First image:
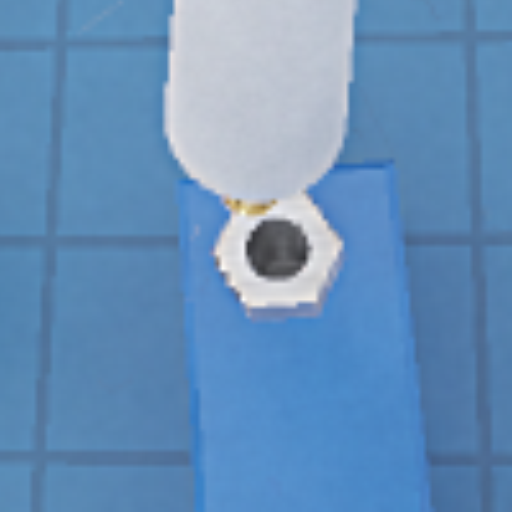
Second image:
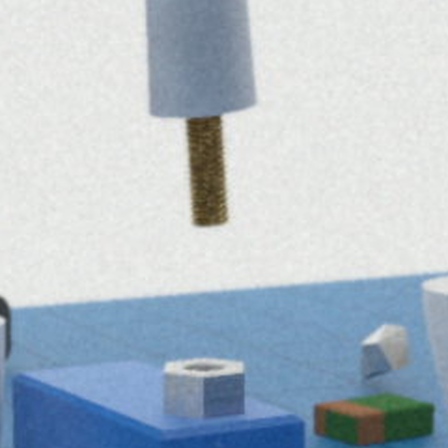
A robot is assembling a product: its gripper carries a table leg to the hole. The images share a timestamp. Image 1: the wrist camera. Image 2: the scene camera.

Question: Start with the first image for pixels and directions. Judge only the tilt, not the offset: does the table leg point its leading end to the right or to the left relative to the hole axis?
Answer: Left
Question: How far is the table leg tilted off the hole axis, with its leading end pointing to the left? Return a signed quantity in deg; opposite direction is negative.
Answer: 7.0
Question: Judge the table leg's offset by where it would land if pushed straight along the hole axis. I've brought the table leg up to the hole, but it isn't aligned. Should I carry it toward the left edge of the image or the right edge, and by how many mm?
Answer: The right edge, 1 mm
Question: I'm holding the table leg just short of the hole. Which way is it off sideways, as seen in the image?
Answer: Left.
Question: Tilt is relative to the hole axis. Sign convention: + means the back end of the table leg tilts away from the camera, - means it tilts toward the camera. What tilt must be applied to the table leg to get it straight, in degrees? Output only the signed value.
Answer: -2.9
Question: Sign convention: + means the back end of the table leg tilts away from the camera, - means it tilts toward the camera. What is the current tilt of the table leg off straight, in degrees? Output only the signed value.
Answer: +2.9
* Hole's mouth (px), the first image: [276, 247]
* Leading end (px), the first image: [250, 189]
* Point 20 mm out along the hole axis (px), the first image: [266, 207]
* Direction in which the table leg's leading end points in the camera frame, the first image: [-0.01, 0.47, 0.88]
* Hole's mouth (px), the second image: [204, 366]
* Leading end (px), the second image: [210, 223]
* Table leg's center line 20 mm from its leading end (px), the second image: [203, 124]
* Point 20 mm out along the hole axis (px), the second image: [203, 269]
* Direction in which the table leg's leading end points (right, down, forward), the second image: [0.13, 0.94, 0.32]
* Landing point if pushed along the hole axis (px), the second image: [210, 365]
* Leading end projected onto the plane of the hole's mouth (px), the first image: [266, 248]
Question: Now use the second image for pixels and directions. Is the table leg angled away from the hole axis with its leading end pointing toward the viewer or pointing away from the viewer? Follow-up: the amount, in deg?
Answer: 6.7 degrees away
